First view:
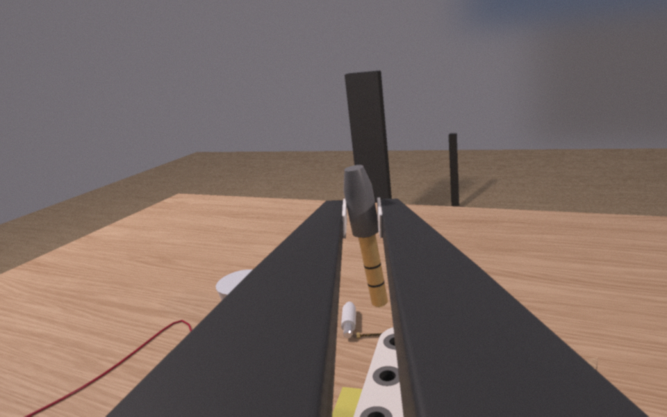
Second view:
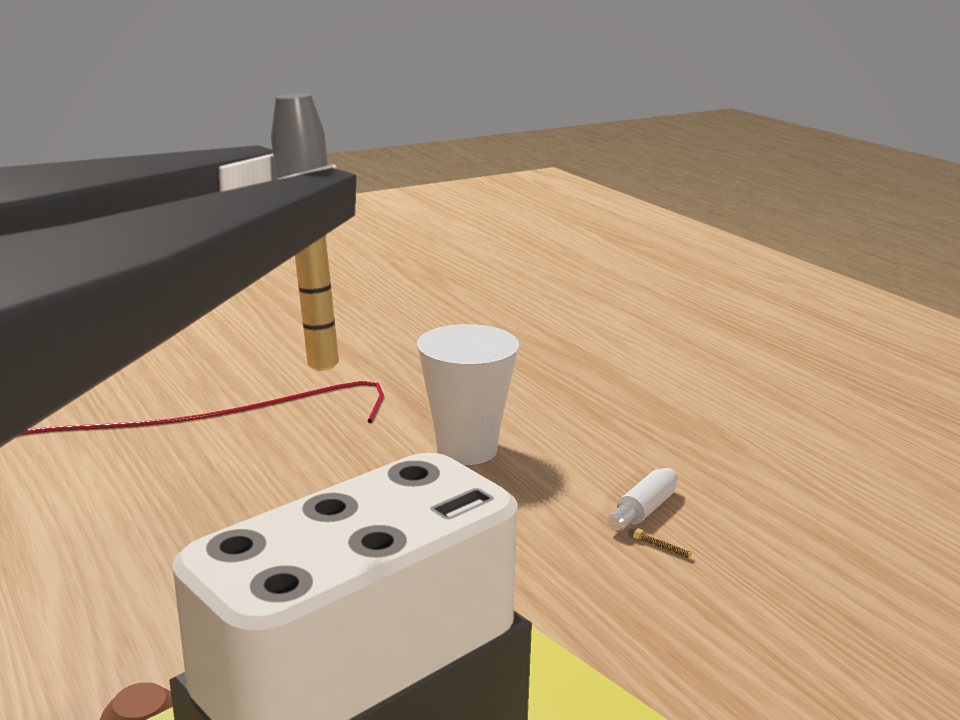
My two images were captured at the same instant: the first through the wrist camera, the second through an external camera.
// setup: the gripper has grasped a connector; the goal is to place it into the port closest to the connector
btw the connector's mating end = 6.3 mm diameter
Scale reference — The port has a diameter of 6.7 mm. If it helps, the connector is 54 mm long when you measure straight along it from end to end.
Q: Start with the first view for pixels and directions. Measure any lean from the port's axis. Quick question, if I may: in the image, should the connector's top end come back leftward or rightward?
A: It should come back 5° rightward.
